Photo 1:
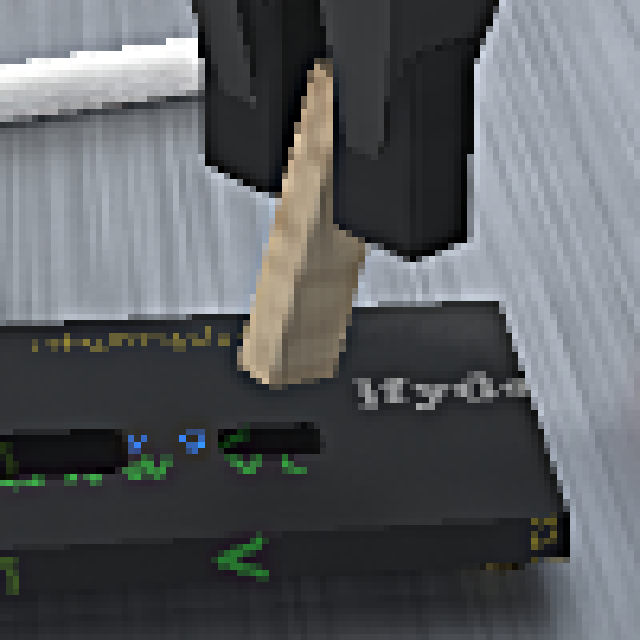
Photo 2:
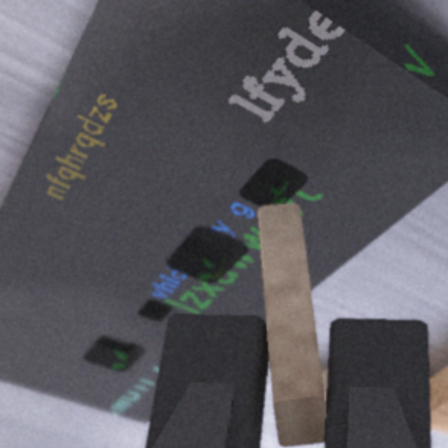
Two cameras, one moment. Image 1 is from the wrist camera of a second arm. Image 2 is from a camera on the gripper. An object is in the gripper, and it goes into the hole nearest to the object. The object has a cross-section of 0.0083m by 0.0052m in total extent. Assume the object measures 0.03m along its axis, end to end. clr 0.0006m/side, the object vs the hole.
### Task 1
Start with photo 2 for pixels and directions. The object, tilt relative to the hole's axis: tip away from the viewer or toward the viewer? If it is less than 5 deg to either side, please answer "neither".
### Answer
Away

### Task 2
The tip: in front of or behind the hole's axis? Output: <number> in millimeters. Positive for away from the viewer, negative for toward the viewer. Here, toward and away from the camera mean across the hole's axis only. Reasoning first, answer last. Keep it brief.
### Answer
Photo 2: tip at (281, 230), hole at (273, 185)
Photo 1: tip at (286, 367), hole at (270, 441)
Let g be the gap along the axis, d the offset away from photo 2's camera, and s the offset to the right in photo 2
s ≈ 1.8 mm
In photo 2 it looks 5.3 mm out along the axis: 0.74 g + 0.67 d - 0.01 s = 5.3
In photo 1 it looks 6.6 mm out along the axis: 0.89 g - 0.23 d - 0.4 s = 6.6
Solving: g = 8.0 mm, d = -0.9 mm
Answer: -0.9

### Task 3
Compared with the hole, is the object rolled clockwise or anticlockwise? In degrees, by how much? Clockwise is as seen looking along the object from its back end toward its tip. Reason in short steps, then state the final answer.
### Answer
Across its tip, its midline runs from (260, 232) to (301, 228)
Matched to the hole, that would run from (263, 222) to (298, 238)
So it's rolled about 36° anticlockwise
Answer: 36 deg anticlockwise

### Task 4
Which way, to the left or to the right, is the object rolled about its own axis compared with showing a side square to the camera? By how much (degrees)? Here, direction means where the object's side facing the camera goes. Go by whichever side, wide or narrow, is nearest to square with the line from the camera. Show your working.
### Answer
Across its tip, its midline runs from (260, 232) to (301, 228)
Square to the camera, that would run from (260, 232) to (301, 228)
So it's rolled about 0°
Answer: 0 deg

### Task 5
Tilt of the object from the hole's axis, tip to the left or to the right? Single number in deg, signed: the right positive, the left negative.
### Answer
-8

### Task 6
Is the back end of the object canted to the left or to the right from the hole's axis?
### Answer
Right

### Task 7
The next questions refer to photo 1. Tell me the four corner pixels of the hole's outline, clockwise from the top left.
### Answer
(216, 428), (318, 422), (325, 454), (221, 460)

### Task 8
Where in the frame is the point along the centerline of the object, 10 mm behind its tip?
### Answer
(311, 270)

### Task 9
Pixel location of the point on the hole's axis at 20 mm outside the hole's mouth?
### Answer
(265, 241)

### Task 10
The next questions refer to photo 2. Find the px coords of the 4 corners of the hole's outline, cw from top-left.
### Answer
(270, 154), (312, 176), (275, 214), (235, 194)

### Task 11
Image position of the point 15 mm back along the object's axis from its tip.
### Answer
(290, 316)

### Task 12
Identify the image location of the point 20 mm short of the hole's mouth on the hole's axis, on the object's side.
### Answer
(256, 311)

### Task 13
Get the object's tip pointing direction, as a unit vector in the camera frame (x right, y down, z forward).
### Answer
[-0.13, -0.75, 0.65]

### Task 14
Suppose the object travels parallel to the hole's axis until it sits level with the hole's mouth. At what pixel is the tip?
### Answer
(287, 183)

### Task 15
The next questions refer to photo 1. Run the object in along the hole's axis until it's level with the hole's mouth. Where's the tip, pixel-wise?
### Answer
(288, 446)
